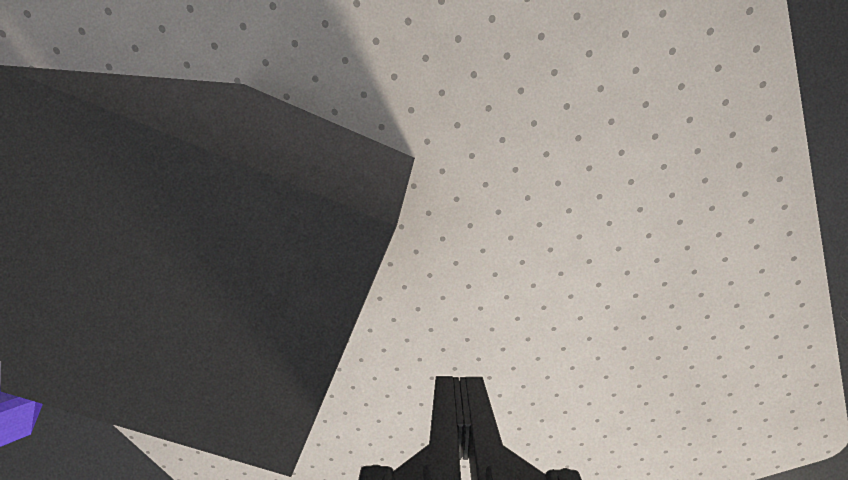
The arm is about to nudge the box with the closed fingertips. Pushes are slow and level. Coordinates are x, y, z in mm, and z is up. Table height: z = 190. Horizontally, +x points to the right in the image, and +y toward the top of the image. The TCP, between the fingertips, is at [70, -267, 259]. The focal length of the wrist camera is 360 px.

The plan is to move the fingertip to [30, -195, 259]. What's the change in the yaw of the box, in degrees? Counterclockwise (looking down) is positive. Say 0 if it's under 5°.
37
